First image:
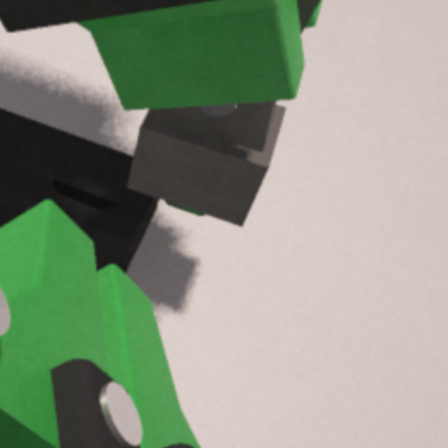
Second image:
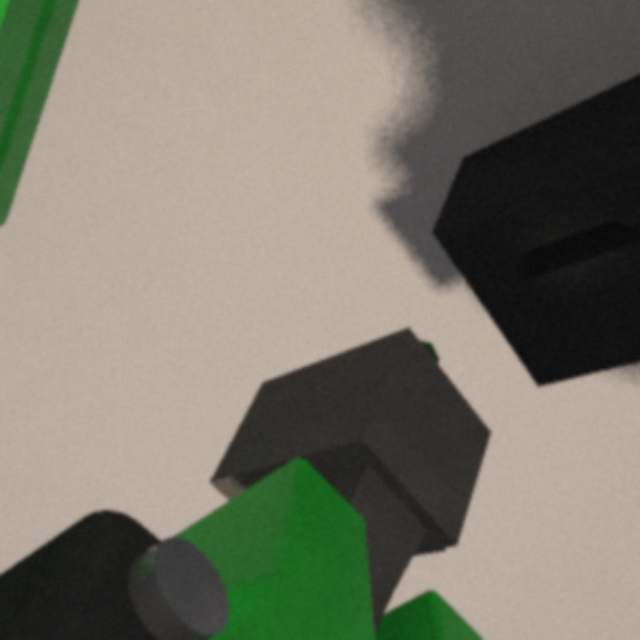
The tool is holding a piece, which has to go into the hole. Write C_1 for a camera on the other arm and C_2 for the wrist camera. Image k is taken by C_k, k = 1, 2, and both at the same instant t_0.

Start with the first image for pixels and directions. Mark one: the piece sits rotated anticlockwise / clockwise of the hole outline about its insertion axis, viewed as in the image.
anticlockwise
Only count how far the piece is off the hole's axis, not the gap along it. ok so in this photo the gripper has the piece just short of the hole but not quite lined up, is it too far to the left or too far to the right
too far to the right
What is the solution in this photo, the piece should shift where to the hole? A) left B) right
A
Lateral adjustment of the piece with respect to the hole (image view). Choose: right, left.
Left
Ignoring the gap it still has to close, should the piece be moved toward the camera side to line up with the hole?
No
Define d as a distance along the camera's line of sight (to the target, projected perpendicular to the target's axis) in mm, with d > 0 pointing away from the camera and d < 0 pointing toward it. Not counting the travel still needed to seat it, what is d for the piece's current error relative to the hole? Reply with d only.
-3
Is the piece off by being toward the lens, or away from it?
Toward the lens, 3 mm.
